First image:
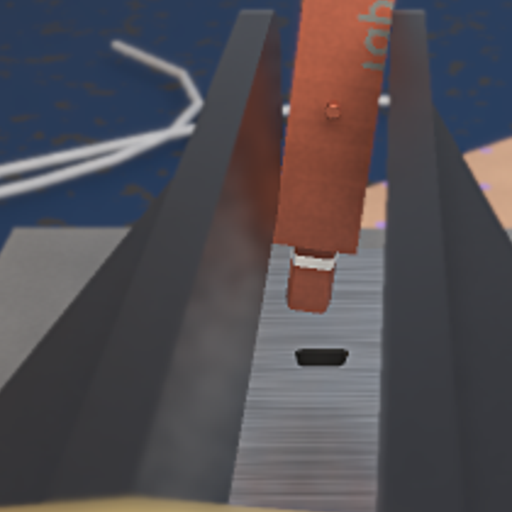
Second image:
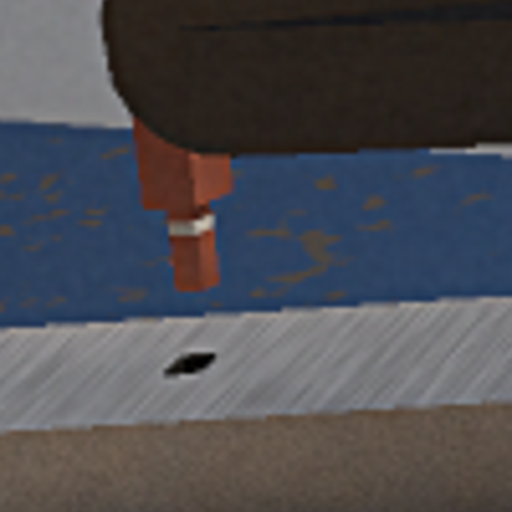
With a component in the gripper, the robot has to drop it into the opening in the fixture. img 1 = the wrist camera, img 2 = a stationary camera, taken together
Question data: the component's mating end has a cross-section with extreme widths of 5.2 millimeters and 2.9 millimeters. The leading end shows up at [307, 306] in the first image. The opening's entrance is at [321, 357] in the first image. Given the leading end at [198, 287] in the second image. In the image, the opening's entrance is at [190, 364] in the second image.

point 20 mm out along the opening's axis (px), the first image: [319, 201]
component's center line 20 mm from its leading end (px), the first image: [329, 146]
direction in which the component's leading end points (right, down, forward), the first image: [-0.14, 0.95, 0.26]
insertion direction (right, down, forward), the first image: [0.00, 0.97, 0.26]
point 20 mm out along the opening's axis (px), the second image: [155, 170]
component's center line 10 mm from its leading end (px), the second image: [186, 186]
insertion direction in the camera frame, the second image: [0.16, 0.96, 0.23]
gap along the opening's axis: 8.3 mm
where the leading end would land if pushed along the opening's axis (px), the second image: [213, 367]
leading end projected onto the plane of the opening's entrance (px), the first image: [308, 370]
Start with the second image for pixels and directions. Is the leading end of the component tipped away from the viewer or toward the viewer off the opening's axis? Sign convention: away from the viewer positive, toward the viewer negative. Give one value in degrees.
-7
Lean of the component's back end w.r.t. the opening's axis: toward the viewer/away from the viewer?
away
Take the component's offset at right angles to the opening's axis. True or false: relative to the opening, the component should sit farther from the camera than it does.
True
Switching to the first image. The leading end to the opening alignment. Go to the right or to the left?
right
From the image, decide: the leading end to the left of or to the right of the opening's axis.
left
